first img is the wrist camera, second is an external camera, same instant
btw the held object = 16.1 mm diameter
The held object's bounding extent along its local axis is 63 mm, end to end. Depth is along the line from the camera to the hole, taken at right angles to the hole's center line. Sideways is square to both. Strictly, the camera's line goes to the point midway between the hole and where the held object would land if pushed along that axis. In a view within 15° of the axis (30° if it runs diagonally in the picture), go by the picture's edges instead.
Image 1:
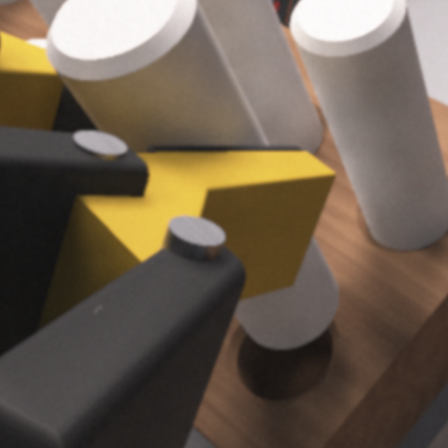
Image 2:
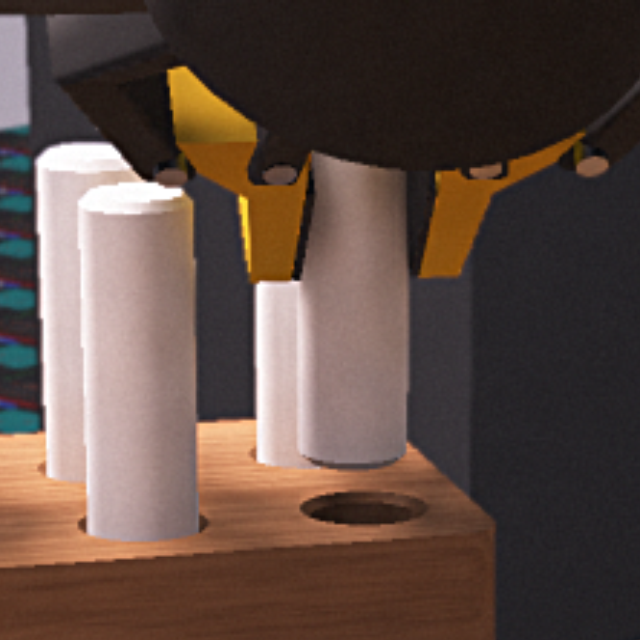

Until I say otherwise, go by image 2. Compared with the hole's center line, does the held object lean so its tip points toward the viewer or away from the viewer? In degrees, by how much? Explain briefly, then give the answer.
If it were straight, the held object would be seen about 75° from end-on
It's seen about 75° from end-on
Its rear end leans 75 - 75 = 0°
=> 0 degrees
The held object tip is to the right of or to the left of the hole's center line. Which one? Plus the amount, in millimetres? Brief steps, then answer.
Tip at [353, 459], hole at [364, 507]
Gap along the axis ≈ 6.0 mm
Pushed straight in, it lands at [353, 498]
Its miss has a component of 11.0 px to the left
Scale that way ≈ 6.73 px/mm
Offset = 11.0 / 6.73 = 1.6 mm
=> Left, 1.6 mm
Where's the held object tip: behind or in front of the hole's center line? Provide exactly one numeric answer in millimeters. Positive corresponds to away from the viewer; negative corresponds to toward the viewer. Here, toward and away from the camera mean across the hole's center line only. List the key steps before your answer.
Image 2: tip at [353, 459], hole at [364, 507]
Image 1: tip at [292, 306], hole at [282, 349]
Let g be the gap along the axis, d the offset away from image 2's camera, and s the offset to the right in image 2
s ≈ -1.6 mm
In image 2 it looks 7.2 mm out along the axis: 0.96 g + 0.26 d = 7.2
In image 1 it looks 5.1 mm across the axis (right is positive): 1.0 d + 0.01 s = 5.1
Solving: g = 6.1 mm, d = 5.1 mm
=> 5.1
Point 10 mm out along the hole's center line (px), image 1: [263, 321]
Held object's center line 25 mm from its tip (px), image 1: [240, 221]
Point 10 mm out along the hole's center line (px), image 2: [364, 441]
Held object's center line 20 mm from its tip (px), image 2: [352, 325]
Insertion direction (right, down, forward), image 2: [0.00, 0.93, 0.36]
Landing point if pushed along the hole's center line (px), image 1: [303, 323]
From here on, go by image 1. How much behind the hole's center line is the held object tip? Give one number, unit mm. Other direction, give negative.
1.9
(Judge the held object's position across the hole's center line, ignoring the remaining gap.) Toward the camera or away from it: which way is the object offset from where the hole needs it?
Away
